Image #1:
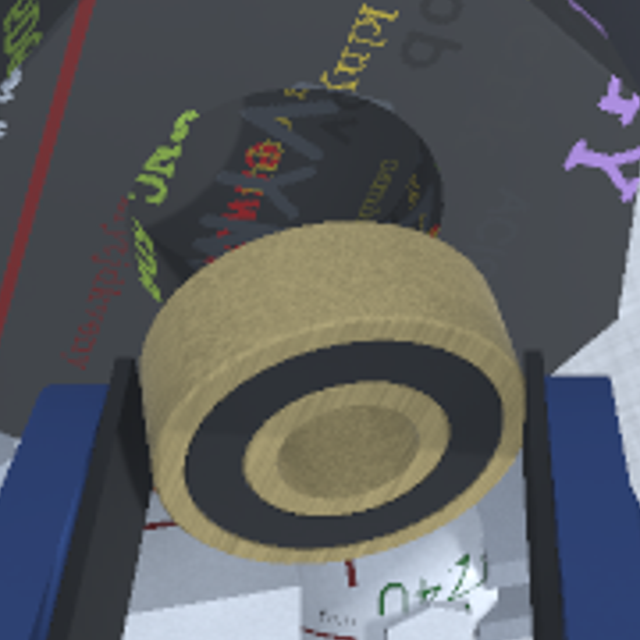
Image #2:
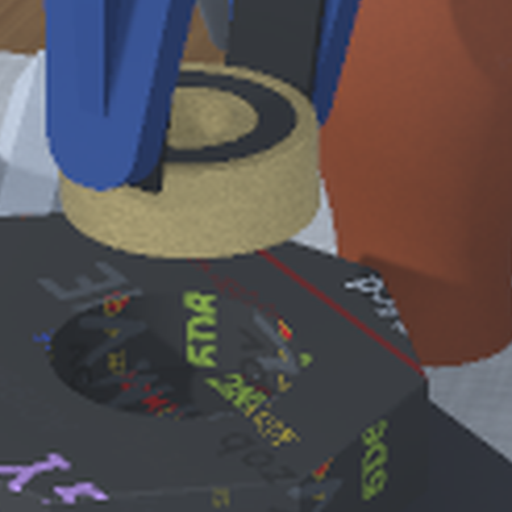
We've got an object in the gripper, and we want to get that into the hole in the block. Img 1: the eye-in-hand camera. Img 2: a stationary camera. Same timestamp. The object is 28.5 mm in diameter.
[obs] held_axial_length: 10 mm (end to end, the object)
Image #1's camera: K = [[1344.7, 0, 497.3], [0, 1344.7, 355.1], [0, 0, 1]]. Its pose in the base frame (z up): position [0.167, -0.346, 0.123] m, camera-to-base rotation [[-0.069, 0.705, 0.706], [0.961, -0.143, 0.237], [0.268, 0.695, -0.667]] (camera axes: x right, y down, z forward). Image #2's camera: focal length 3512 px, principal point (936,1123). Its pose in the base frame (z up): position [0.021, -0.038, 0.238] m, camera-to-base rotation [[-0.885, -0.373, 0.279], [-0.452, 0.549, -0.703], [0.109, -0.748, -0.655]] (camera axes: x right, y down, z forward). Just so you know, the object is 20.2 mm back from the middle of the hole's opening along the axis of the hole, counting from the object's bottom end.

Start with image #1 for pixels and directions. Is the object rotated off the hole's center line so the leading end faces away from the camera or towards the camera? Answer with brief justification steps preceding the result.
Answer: If it were straight, the object would be seen about 46° from end-on
It's seen about 48° from end-on
Its tail end leans 48 - 46 = 2° away from the camera, so its leading end points towards the camera
So: towards
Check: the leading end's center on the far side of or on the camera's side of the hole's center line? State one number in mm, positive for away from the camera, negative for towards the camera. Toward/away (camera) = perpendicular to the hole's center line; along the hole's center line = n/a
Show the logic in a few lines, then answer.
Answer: Image #1: leading end at (324,358), hole at (289,223)
Image #2: leading end at (191,199), hole at (176,353)
Let g be the gap along the axis, d the offset away from image #1's camera, and s the offset to the right in image #1
s ≈ 0.0 mm
In image #1 it looks 11.0 mm out along the axis: 0.64 g + 0.76 d = 11.0
In image #2 it looks 2.3 mm across the axis (right is positive): -0.88 d - 0.47 s = 2.3
Solving: g = 20.3 mm, d = -2.6 mm
So: -2.6
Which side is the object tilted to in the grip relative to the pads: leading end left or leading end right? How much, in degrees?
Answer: left, 14 degrees
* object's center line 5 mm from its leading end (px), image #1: (336,404)
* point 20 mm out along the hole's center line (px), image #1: (329,378)
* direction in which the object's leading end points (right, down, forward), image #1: [-0.27, -0.72, 0.64]
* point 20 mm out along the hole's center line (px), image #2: (170,195)
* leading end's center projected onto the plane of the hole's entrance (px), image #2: (197,359)
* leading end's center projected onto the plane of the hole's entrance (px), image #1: (283,201)
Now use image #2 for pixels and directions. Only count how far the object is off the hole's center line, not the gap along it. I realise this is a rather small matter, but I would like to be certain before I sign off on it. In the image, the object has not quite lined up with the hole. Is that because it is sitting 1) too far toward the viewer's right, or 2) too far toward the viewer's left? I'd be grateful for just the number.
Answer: 1
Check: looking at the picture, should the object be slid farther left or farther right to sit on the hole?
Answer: Farther left
